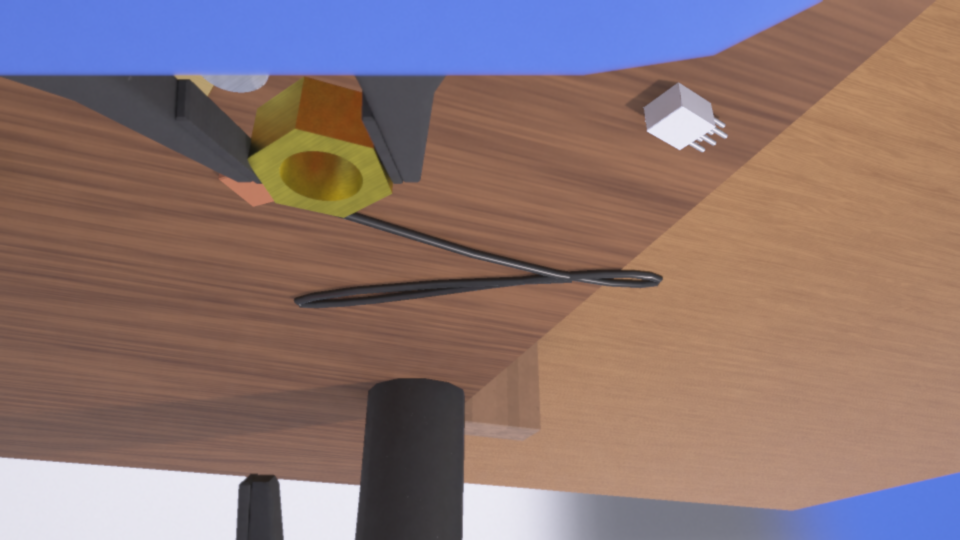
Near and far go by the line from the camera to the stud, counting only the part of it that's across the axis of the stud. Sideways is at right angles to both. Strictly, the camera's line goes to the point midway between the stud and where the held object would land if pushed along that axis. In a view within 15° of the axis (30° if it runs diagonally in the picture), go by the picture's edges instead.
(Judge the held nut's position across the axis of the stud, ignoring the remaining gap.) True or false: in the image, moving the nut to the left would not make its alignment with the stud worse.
True
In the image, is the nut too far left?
No
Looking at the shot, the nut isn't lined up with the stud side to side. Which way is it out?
Right
